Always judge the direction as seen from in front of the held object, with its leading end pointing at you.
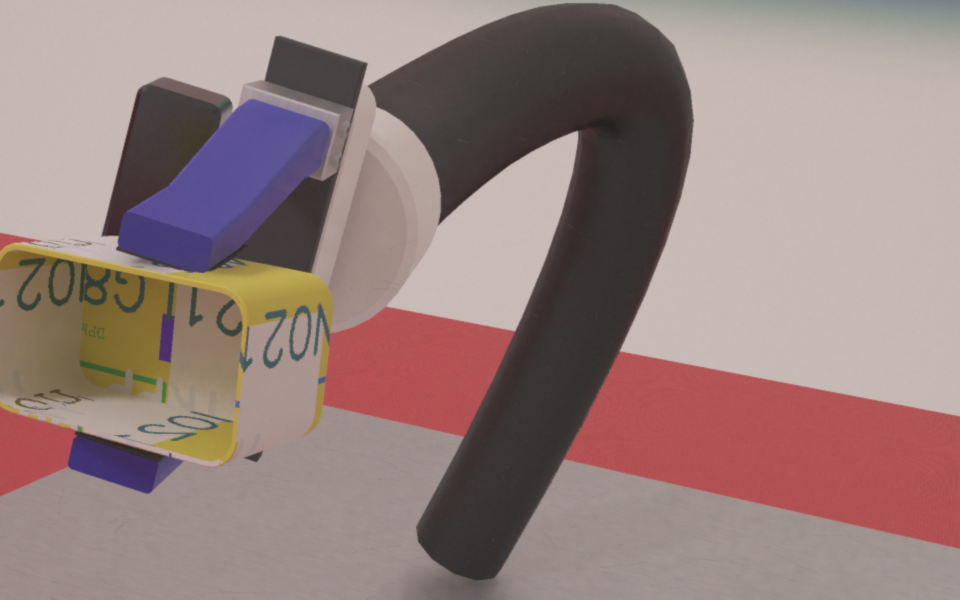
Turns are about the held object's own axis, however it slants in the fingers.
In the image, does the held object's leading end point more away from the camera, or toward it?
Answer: toward
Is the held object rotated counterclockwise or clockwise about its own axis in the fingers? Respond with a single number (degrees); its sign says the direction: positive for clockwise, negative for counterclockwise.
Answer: -11
